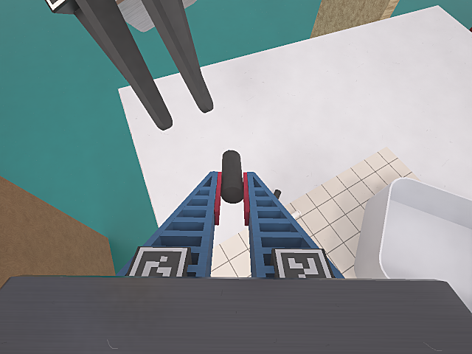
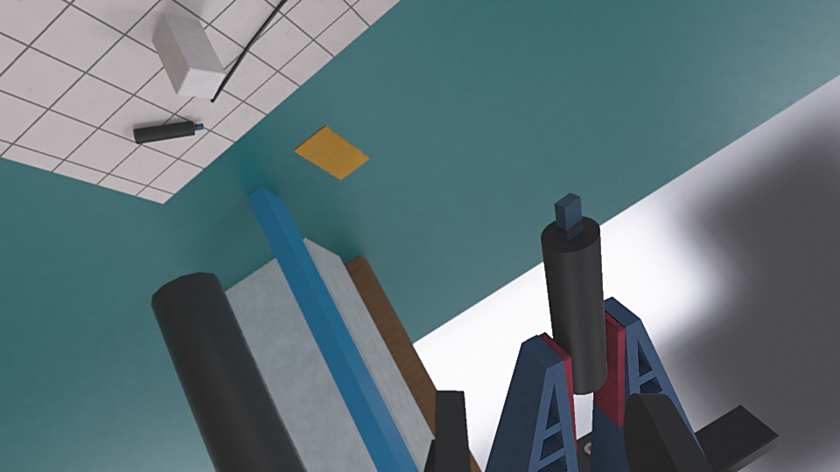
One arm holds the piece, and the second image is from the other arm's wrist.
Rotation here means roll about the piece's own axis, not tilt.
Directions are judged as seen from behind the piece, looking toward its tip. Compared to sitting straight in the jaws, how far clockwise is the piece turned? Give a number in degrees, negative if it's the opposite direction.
13
